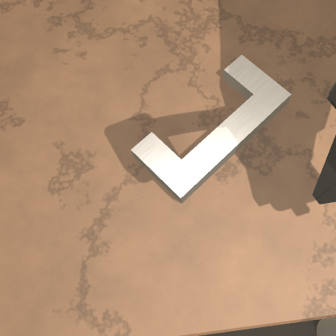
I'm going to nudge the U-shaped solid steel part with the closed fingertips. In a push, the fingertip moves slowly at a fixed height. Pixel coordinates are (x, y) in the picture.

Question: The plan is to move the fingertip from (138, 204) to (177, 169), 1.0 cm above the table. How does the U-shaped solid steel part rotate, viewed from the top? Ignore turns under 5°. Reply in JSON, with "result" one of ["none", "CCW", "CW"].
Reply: {"result": "none"}
